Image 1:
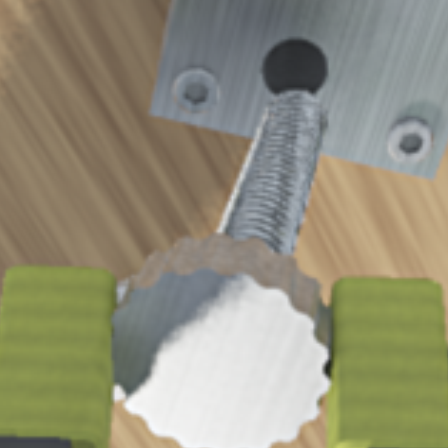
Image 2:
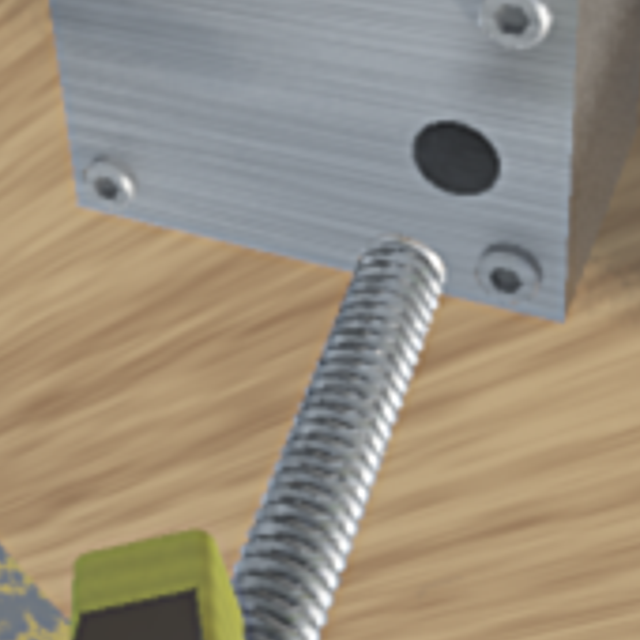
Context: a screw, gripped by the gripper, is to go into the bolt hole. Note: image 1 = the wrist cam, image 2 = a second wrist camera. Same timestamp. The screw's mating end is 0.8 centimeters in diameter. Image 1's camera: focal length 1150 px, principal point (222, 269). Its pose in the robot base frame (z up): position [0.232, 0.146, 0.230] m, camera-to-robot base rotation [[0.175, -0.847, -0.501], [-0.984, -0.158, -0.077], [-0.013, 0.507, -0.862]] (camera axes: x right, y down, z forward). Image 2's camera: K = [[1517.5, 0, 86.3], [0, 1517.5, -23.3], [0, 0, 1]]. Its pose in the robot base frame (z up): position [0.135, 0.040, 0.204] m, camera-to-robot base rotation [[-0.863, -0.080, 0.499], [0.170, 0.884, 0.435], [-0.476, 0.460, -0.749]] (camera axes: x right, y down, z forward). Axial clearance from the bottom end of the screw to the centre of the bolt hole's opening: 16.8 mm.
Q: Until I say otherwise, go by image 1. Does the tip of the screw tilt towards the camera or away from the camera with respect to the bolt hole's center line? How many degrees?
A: away, 1°

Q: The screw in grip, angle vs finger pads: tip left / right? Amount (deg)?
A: right, 9°

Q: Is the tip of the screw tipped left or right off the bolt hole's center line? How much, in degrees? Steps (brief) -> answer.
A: Tip at (296, 118)
50 mm back along its center line: (224, 339)
If it were straight, that would be at (321, 345)
The difference has a component of 95.8 px left
At about 11.53 px/mm, that's 95.8 / 11.53 = 8.3 mm
Its tail end leans asin(8.3 / 50) = 10° that way, so its tip points right
Answer: right, 10°

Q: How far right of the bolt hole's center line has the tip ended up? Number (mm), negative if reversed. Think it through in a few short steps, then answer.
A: Tip at (296, 118), bolt hole at (295, 70)
Gap along the axis ≈ 16.8 mm
Pushed straight in, it lands at (291, 70)
Its miss has a component of 3.2 px left
Scale that way ≈ 7.35 px/mm
Offset = 3.2 / 7.35 = 0.4 mm
Answer: -0.4
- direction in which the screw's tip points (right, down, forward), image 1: [0.18, -0.50, 0.85]
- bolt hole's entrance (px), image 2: (455, 158)
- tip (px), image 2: (404, 262)
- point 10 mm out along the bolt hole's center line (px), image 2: (424, 216)
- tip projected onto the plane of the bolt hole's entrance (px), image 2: (457, 162)

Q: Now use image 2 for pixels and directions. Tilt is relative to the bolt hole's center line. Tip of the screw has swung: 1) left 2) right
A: 1

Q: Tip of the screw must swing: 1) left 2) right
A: 2
